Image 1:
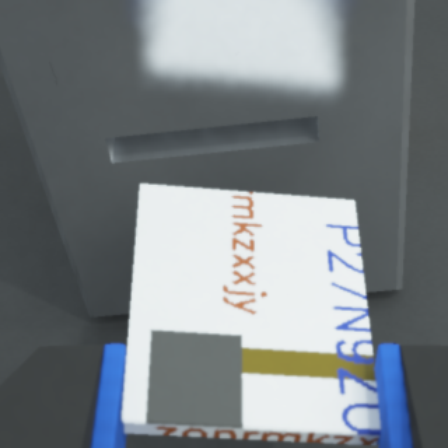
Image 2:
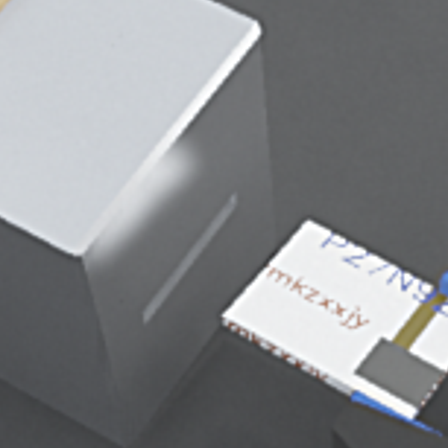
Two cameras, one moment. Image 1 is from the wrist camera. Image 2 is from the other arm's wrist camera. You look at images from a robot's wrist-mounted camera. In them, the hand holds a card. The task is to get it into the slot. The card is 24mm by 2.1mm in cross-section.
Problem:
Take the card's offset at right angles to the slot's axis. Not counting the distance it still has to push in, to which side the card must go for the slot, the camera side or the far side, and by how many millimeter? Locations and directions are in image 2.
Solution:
To the camera side, 1.8 mm.

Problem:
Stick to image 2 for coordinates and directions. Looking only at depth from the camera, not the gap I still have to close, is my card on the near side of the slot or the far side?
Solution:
It's on the far side.

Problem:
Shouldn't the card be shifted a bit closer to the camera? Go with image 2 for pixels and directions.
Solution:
Yes

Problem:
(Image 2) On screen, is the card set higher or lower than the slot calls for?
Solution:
higher

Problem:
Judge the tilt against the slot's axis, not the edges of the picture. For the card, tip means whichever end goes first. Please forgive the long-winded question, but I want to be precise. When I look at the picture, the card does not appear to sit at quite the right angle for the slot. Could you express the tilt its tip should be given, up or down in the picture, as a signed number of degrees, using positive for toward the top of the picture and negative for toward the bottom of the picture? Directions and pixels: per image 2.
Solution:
-2°

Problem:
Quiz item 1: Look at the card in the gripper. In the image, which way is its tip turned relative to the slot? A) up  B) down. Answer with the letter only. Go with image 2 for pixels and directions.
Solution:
A

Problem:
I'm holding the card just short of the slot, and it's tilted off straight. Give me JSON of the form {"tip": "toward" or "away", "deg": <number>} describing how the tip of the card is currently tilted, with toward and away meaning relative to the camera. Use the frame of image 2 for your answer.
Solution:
{"tip": "toward", "deg": 2}

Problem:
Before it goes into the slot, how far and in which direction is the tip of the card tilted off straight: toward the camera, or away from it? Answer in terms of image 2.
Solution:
2° toward the camera
